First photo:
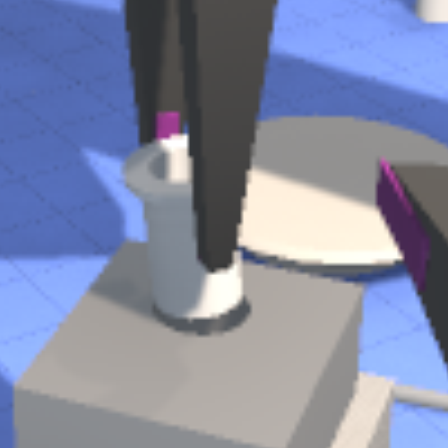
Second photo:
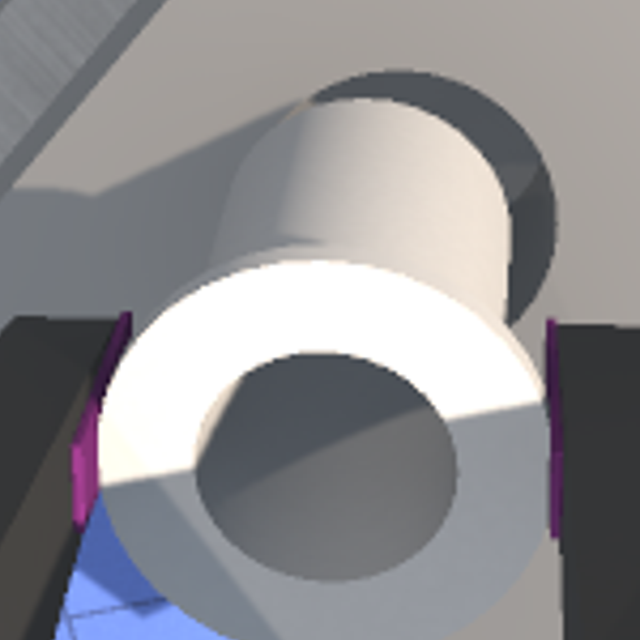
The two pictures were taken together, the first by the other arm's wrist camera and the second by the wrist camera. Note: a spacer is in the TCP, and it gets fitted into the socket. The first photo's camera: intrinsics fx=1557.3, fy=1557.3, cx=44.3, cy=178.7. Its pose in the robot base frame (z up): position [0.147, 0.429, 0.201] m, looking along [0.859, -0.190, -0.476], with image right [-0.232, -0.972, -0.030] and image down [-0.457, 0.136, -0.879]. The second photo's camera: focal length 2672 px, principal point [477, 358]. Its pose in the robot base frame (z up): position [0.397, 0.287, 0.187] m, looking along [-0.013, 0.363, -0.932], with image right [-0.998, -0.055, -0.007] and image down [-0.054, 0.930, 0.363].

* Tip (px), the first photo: [197, 294]
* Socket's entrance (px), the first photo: [201, 307]
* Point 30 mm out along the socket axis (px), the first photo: [203, 177]
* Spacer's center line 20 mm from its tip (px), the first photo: [188, 209]
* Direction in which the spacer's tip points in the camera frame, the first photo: [0.13, 0.87, 0.47]
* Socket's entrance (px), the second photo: [400, 223]
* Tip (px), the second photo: [367, 232]
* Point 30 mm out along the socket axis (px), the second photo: [381, 401]
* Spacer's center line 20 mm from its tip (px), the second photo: [341, 379]
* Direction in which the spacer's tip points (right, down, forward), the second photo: [0.04, -0.46, 0.89]
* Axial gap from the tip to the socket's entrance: 2.0 mm
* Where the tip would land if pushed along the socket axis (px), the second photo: [368, 222]
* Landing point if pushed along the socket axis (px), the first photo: [197, 302]
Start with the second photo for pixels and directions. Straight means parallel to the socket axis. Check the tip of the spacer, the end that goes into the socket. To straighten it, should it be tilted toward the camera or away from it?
Away from it
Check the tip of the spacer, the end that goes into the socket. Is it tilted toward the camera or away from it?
Toward the camera
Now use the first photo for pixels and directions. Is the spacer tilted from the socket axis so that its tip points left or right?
Right
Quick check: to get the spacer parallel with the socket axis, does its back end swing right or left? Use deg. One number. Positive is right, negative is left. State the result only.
6.0
